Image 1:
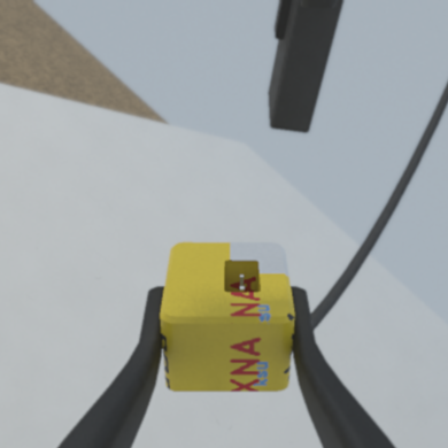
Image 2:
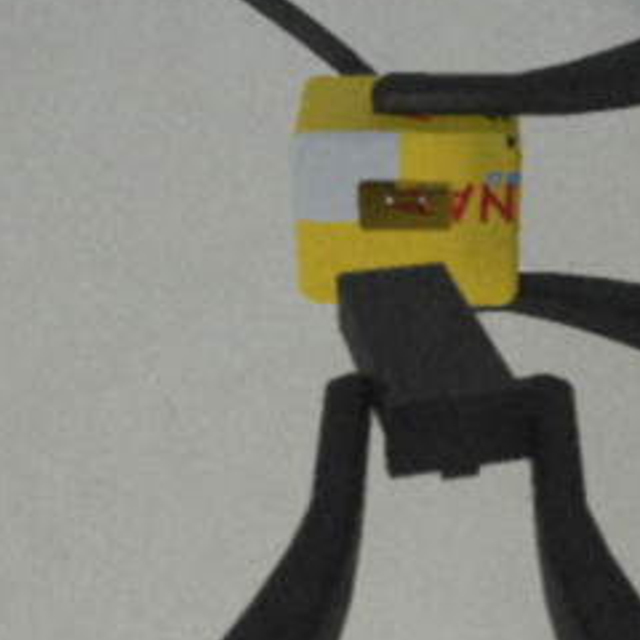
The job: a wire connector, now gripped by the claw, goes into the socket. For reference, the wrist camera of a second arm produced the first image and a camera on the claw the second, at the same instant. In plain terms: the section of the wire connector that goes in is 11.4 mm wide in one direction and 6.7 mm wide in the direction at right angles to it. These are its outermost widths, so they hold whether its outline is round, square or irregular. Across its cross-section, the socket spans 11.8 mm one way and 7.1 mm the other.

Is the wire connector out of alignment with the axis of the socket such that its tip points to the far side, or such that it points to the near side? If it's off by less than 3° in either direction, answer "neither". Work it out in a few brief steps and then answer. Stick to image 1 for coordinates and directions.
If it were straight, the wire connector would be seen about 72° from end-on
It's seen about 59° from end-on
Its rear end leans 72 - 59 = 13° to the near side, so its tip points to the far side
Answer: Far side

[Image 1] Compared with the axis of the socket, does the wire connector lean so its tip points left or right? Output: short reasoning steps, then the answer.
Tip at (287, 112)
10 mm back along its center line: (300, 57)
If it were straight, that would be at (291, 51)
The difference has a component of 8.7 px right
At about 6.29 px/mm, that's 8.7 / 6.29 = 1.4 mm
Its rear end leans asin(1.4 / 10) = 8° that way, so its tip points left
Answer: Left

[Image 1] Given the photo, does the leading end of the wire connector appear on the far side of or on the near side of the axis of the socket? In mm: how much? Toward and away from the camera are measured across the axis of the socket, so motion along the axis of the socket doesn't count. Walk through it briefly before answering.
Image 1: tip at (287, 112), socket at (242, 275)
Image 2: tip at (391, 295), socket at (405, 206)
Let g be the gap along the axis, d the offset away from image 1's camera, and s the offset to the right in image 1
s ≈ 7.2 mm
In image 1 it looks 27.8 mm out along the axis: 0.84 g + 0.55 d - 0.02 s = 27.8
In image 2 it looks -0.9 mm across the axis (right is positive): -1.0 d = -0.9
Solving: g = 32.7 mm, d = 0.9 mm
Answer: 0.9 mm to the far side
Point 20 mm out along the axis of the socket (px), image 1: (243, 182)
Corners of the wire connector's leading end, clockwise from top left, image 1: (267, 92), (304, 97), (309, 134), (269, 129)
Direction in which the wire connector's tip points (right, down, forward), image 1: [-0.15, 0.65, 0.74]
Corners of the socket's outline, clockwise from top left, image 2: (356, 179), (452, 181), (452, 231), (358, 230)
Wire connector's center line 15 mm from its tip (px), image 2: (424, 360)
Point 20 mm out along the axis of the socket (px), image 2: (400, 290)
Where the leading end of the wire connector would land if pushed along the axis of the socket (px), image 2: (401, 153)
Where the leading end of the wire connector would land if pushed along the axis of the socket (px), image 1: (278, 274)

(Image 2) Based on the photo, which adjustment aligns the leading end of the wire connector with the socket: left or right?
Right

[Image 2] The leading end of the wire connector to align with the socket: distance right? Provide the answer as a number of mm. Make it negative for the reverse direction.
0.9
